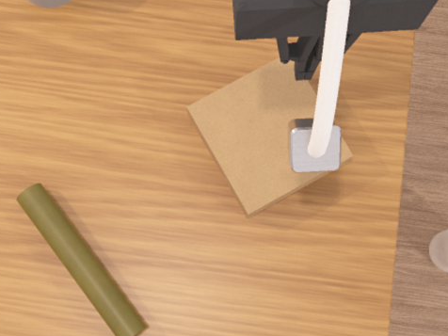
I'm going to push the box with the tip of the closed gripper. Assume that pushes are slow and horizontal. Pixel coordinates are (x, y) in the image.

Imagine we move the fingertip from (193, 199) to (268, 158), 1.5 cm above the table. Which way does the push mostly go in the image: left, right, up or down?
right

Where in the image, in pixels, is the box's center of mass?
(268, 135)

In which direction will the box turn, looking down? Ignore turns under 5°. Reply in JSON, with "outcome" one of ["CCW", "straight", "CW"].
{"outcome": "CCW"}
